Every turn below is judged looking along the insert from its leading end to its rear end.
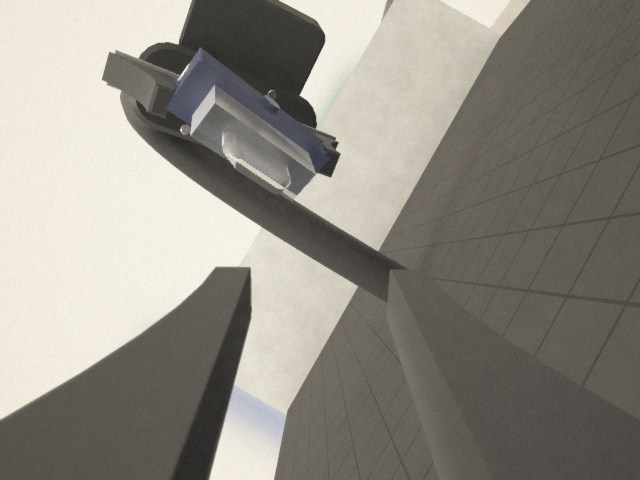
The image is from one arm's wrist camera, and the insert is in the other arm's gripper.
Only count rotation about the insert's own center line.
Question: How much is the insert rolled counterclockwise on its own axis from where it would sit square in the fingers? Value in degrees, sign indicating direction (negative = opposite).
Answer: -15.4
